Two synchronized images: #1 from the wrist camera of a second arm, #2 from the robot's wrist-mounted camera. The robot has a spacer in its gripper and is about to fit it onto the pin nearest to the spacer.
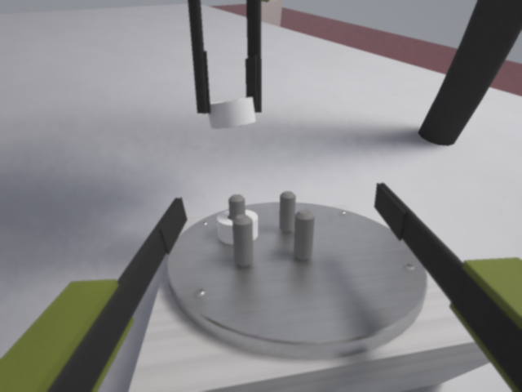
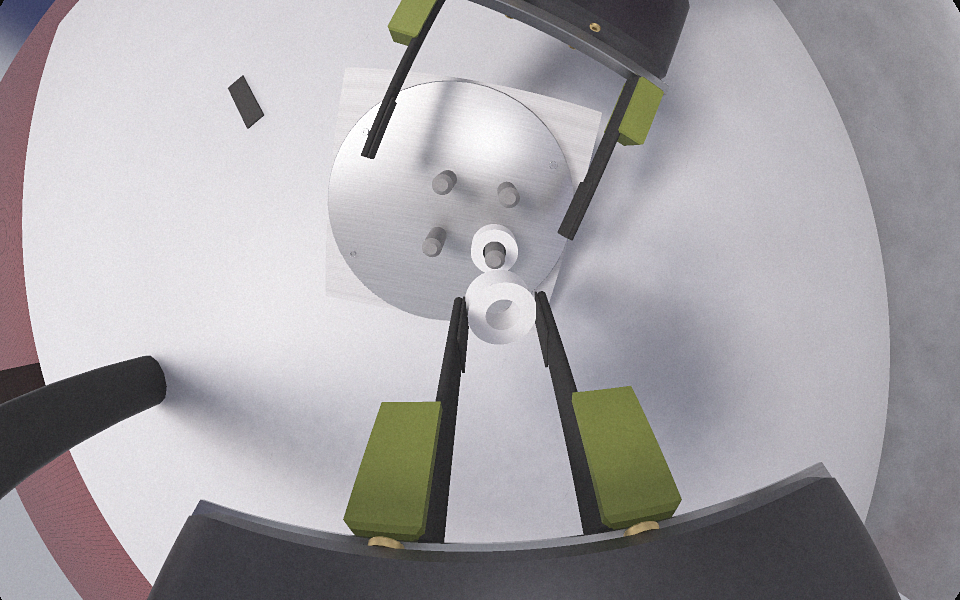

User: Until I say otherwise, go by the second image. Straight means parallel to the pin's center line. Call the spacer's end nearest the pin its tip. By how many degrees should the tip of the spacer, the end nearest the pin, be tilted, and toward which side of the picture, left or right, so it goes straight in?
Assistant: 8° to the right
